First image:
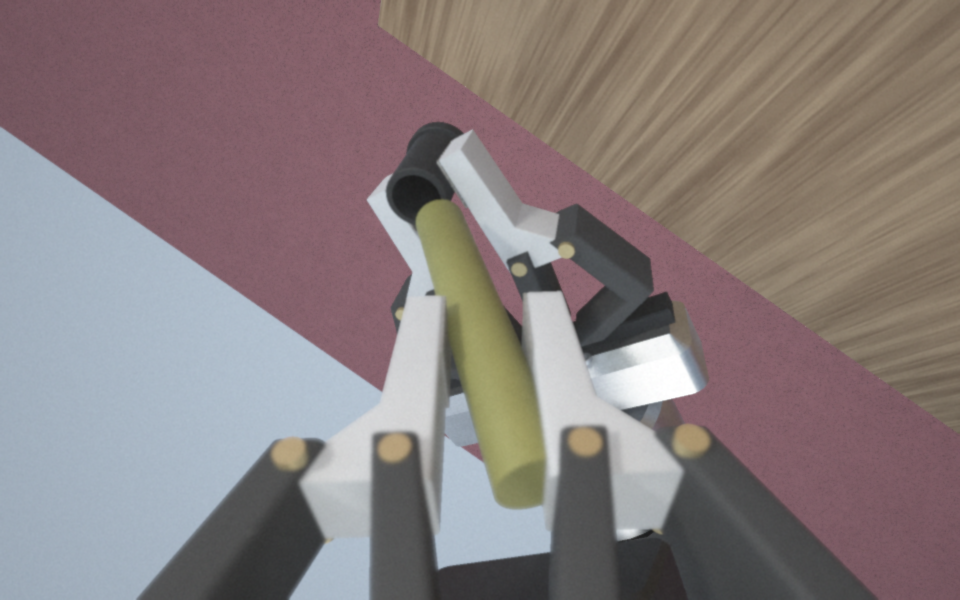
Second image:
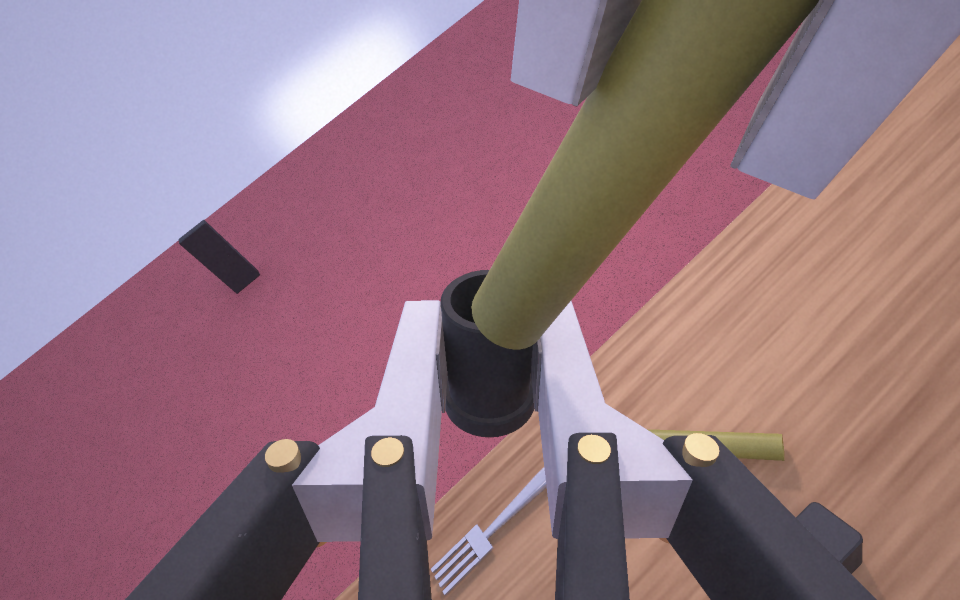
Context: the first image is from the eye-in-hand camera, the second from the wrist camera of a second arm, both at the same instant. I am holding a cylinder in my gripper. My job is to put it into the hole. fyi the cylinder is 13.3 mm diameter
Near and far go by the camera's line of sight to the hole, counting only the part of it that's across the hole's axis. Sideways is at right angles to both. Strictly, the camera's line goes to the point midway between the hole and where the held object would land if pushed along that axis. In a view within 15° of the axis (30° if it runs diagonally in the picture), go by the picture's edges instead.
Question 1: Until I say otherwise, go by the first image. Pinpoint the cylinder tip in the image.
(439, 221)

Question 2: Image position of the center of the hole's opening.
(416, 198)

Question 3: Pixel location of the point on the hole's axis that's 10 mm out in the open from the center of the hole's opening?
(406, 216)

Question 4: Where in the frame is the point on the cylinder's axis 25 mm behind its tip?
(458, 273)

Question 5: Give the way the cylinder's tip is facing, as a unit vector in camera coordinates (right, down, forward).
[-0.24, -0.61, 0.76]

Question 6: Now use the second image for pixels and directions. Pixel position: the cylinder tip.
(508, 315)

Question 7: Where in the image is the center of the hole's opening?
(487, 298)

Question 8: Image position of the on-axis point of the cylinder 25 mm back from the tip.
(575, 218)

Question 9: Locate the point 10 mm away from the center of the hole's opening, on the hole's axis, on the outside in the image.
(486, 255)

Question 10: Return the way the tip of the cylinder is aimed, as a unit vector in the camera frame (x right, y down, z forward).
[-0.32, 0.55, 0.77]

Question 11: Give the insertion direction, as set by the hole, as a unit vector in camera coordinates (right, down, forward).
[0.02, 0.74, 0.67]

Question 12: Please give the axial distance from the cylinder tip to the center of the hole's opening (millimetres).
3

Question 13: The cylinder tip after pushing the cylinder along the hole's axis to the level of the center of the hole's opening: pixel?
(508, 327)

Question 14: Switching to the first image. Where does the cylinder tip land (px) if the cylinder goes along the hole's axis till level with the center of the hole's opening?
(442, 216)

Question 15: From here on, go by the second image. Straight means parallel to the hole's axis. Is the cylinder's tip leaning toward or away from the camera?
It's leaning away from the camera.

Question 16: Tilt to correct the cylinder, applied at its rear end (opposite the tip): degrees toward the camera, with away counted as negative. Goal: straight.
-12°

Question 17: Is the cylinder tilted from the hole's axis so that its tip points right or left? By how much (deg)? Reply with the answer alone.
20 deg left

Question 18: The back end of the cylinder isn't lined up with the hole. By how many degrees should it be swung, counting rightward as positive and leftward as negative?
-20°

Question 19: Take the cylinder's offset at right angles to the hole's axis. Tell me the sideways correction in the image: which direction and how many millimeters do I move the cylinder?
Left, 4 mm

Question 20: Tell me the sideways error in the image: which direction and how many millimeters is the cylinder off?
Right, 4 mm

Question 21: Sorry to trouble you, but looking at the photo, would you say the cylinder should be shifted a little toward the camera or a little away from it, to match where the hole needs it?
away

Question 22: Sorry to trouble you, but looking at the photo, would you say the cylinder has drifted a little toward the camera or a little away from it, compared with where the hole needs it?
toward

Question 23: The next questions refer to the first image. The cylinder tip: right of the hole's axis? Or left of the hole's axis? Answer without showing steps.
Right

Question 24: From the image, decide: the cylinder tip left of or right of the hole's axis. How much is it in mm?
8 mm right
